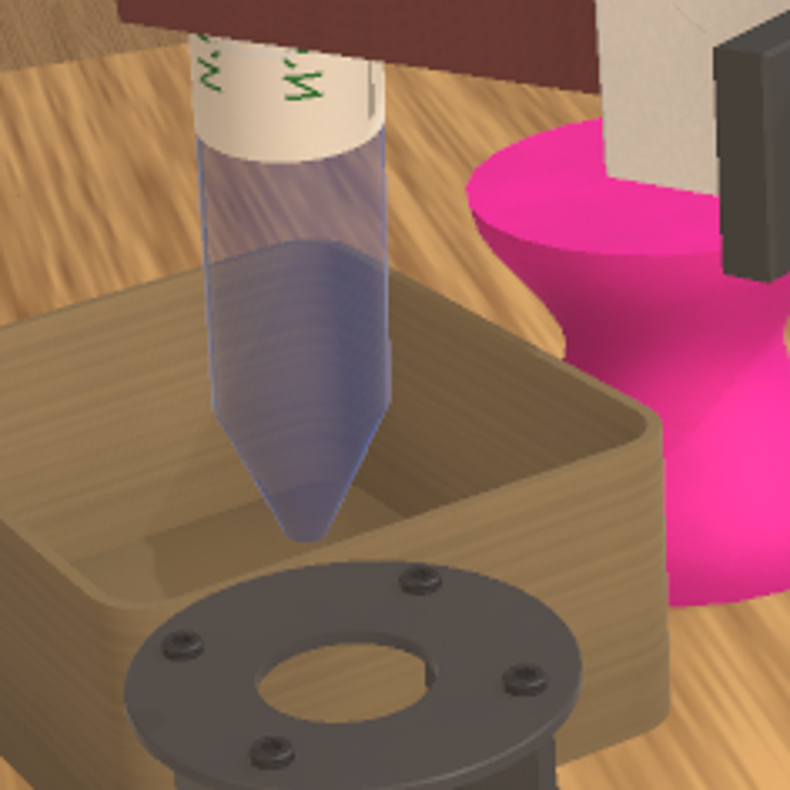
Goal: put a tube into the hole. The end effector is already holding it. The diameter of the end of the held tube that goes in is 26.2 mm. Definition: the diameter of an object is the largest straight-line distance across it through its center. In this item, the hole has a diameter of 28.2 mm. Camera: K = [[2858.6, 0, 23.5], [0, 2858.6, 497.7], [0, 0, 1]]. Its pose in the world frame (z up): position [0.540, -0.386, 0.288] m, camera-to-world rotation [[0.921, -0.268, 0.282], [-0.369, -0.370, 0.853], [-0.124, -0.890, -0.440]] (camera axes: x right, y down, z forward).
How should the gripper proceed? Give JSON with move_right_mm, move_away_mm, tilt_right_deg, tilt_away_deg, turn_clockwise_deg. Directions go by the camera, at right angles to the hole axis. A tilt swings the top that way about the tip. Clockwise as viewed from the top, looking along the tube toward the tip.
{"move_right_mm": 4.1, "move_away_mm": 1.3, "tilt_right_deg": -2, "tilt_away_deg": 7, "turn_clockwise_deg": 0}

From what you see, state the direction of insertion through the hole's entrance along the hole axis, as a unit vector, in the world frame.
[0.00, 0.00, -1.00]

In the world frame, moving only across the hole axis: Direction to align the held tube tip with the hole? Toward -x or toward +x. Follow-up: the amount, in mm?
4.3 mm +x

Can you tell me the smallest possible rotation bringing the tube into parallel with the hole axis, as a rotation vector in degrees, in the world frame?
[-7, 1, 0]

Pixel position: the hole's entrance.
(345, 675)

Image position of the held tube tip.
(305, 530)

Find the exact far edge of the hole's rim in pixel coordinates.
(341, 631)

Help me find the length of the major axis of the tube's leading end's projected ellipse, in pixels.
43

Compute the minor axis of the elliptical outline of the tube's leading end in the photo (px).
24

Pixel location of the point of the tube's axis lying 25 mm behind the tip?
(300, 389)

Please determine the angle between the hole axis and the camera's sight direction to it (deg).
60

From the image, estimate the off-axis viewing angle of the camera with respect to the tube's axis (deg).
56

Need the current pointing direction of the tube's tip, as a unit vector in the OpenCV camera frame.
[0.09, 0.83, 0.54]

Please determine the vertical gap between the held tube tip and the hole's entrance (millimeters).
26.6

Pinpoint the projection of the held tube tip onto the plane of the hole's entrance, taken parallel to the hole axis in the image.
(319, 681)
